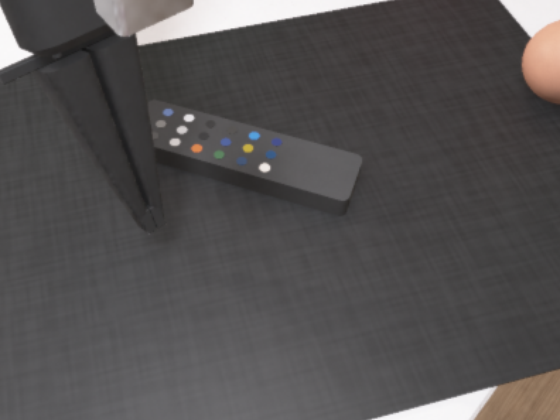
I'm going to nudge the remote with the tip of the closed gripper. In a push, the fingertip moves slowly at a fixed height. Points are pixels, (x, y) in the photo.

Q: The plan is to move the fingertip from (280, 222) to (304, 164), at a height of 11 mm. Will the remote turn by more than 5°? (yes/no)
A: yes
